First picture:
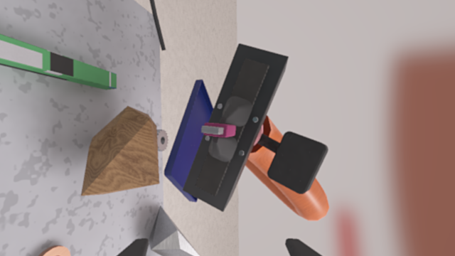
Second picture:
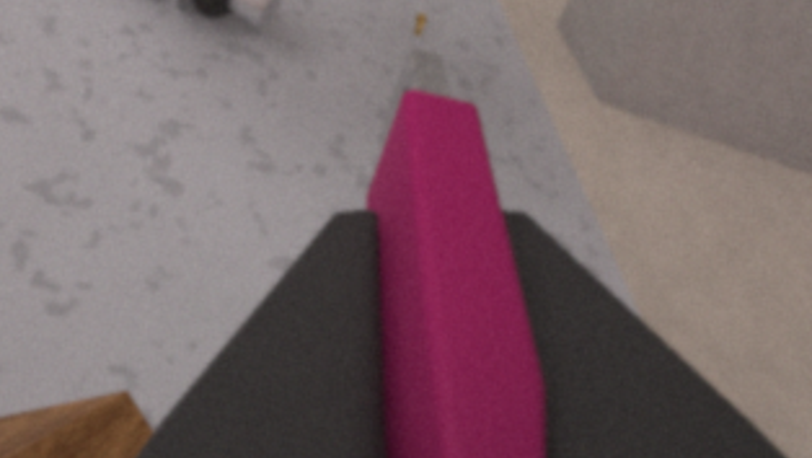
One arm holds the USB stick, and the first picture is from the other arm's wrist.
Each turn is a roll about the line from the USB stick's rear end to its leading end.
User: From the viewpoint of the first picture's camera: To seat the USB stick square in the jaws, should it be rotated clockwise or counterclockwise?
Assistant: Clockwise

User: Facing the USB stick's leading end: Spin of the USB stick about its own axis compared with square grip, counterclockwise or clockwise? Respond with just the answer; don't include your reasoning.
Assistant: Counterclockwise

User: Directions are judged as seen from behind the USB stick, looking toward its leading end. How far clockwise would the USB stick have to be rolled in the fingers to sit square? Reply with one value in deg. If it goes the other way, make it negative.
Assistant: -16

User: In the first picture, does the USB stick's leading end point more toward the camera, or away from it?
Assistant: Toward
